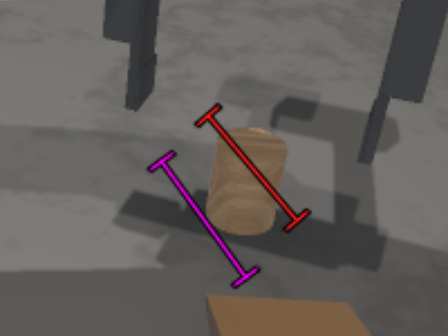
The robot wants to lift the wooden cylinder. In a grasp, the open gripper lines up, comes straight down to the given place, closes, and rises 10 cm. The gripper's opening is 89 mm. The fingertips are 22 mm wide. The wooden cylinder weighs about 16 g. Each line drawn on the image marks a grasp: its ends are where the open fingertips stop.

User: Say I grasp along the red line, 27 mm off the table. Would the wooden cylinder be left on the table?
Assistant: No
